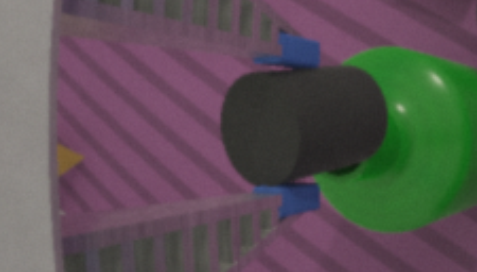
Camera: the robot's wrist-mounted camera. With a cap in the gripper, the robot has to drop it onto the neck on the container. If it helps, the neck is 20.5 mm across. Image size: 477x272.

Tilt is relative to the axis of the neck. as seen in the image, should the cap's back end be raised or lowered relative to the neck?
it should be raised.
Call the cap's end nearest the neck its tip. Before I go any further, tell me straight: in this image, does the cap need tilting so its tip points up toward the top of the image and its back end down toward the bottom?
No
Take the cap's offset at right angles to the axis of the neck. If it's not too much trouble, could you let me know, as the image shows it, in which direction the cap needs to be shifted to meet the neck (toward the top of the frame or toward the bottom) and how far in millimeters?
Toward the bottom of the frame, 6.9 mm
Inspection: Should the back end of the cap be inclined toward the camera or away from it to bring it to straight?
The back end should be inclined 9.3° toward the camera.
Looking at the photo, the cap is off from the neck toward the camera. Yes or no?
Yes
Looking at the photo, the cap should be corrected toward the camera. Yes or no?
No
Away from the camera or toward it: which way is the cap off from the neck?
toward
